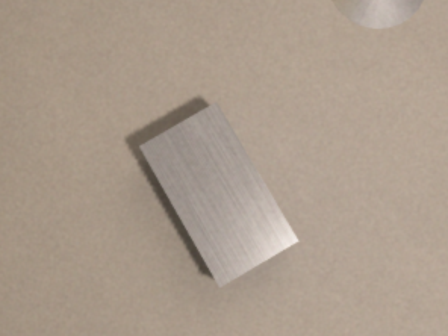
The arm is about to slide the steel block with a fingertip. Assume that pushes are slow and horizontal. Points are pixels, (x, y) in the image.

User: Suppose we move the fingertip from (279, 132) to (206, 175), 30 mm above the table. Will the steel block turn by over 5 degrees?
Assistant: Yes
